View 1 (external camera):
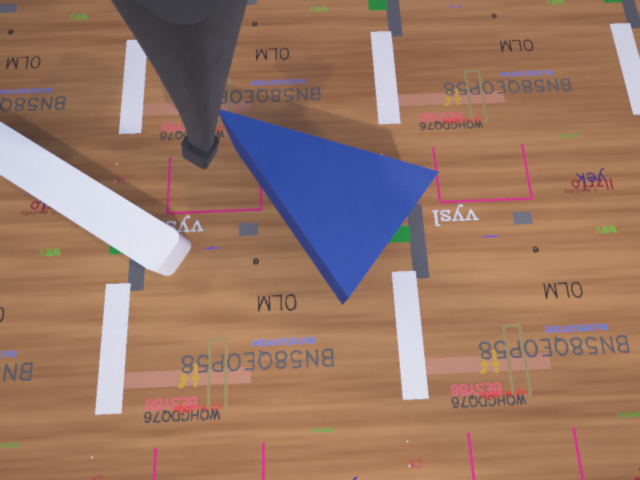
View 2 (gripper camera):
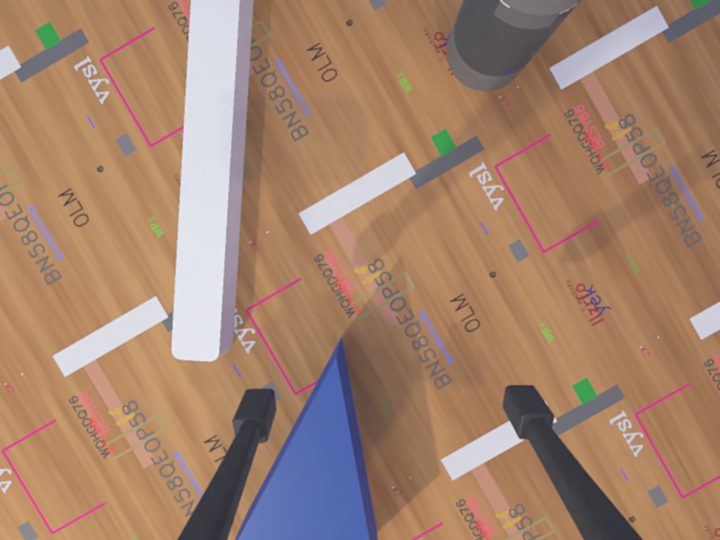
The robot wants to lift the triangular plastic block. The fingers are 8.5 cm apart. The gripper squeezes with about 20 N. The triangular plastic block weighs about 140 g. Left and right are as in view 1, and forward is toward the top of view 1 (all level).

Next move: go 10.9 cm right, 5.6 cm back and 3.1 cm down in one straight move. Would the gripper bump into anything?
Yes.
